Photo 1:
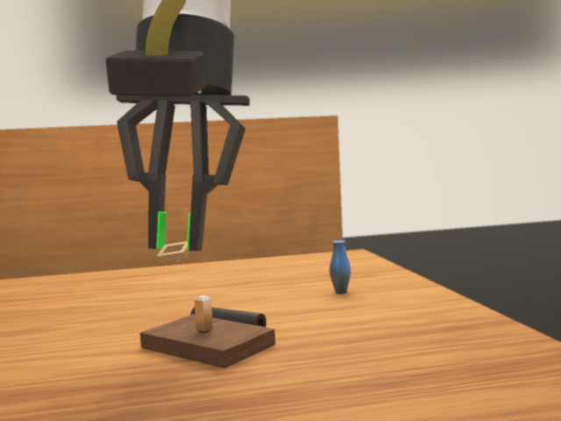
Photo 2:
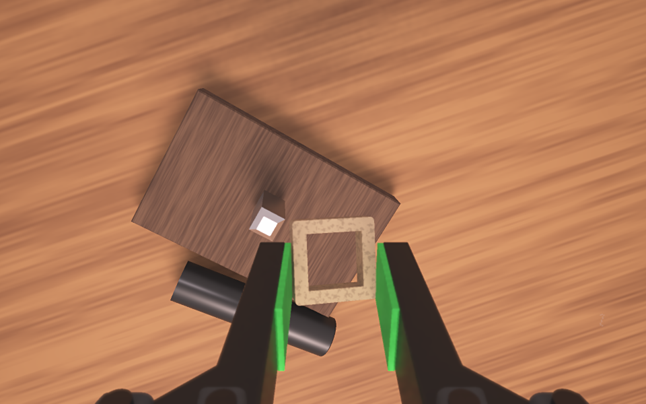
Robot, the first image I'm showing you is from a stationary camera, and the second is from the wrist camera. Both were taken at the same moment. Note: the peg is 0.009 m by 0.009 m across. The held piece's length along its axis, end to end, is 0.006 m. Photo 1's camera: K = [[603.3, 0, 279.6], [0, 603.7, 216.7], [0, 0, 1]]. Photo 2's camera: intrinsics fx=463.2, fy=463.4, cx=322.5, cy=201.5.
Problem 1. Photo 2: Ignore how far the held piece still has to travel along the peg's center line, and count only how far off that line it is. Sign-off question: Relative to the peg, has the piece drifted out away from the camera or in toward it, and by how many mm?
In toward the camera, 0.7 mm
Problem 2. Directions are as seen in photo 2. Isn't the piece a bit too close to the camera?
Yes
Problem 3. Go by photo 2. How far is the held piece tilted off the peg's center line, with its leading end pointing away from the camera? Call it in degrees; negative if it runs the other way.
13
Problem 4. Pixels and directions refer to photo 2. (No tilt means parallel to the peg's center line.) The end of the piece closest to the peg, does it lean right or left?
It leans left.
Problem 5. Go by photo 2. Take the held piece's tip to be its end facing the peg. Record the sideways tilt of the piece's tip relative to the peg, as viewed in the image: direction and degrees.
Left, 8°
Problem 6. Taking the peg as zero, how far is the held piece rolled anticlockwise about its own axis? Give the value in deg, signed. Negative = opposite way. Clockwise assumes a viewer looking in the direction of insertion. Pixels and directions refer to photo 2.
31
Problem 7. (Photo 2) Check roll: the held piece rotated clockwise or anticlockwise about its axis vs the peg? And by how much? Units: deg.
Anticlockwise, 31°
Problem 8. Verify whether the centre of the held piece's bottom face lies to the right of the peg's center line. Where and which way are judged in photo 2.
Yes
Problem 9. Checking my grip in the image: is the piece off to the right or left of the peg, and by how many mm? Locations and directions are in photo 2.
Right, 18.1 mm
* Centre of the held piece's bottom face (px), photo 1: (175, 255)
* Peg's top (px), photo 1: (202, 296)
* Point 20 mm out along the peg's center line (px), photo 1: (200, 270)
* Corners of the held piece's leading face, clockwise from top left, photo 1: (166, 252), (192, 248), (186, 259), (158, 263)
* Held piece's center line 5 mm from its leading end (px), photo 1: (174, 249)
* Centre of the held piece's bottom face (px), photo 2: (330, 257)
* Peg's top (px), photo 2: (266, 226)
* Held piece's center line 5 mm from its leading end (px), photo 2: (334, 259)
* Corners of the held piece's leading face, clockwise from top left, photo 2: (288, 219), (366, 215), (369, 293), (292, 300)
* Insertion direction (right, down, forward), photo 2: [-0.08, -0.27, 0.96]
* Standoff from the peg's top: 32.1 mm
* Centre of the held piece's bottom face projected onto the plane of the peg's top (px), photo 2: (320, 220)
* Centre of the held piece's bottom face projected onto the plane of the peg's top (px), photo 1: (178, 297)
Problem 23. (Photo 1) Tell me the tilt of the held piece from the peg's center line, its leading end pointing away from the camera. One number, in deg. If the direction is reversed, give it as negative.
11
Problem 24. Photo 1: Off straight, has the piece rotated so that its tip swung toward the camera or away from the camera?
Away from the camera
